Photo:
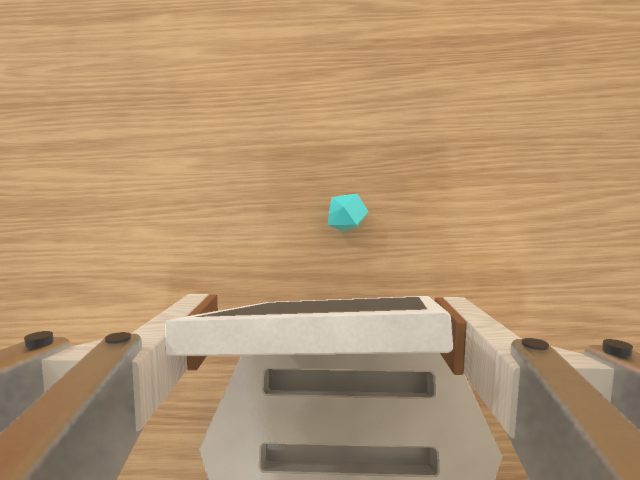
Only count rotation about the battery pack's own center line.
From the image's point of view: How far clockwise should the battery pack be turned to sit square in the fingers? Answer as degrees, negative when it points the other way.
3

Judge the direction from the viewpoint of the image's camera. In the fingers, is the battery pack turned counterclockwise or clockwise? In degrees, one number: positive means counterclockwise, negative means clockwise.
3
